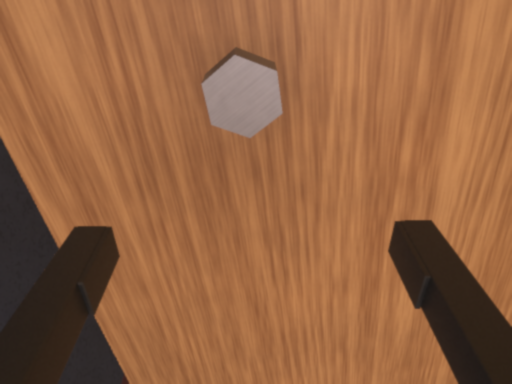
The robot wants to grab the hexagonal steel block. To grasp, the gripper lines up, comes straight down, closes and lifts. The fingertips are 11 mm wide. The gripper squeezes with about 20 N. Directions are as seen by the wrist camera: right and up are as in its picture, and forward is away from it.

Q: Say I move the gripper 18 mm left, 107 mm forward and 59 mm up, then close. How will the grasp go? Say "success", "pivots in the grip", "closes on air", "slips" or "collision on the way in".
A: success
